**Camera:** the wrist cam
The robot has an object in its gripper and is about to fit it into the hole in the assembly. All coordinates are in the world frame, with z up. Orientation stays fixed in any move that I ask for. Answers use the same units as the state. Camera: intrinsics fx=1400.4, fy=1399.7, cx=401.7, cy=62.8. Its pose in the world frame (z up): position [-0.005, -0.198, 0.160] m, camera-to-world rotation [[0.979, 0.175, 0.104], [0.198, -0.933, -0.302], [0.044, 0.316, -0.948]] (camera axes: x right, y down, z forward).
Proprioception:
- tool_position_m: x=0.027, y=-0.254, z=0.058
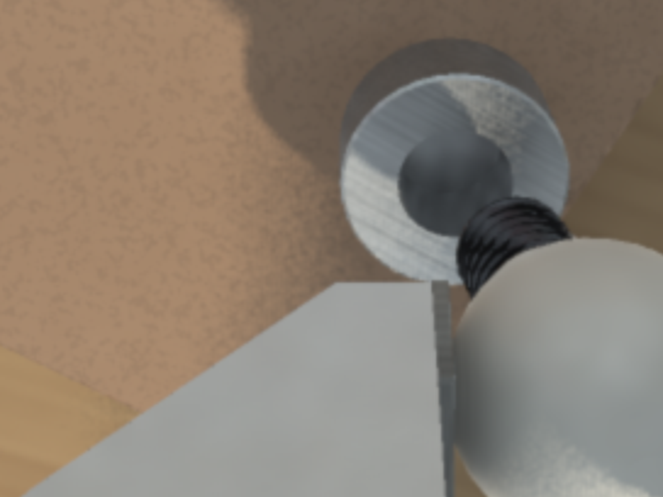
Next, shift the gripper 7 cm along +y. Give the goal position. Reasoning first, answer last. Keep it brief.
Now at x=0.027, y=-0.254, z=0.058
Move by x=0.000, y=0.070, z=0.000
x: 0.027 + 0.000 = 0.027
y: -0.254 + 0.070 = -0.184
z: 0.058 + 0.000 = 0.058
Answer: x=0.027, y=-0.184, z=0.058
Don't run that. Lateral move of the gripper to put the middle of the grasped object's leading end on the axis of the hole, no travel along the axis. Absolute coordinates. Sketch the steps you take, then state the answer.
Now at x=0.027, y=-0.254, z=0.058
Move by x=-0.005, y=0.001, z=0.000
x: 0.027 - 0.005 = 0.022
y: -0.254 + 0.001 = -0.253
z: 0.058 + 0.000 = 0.058
Answer: x=0.022, y=-0.253, z=0.058
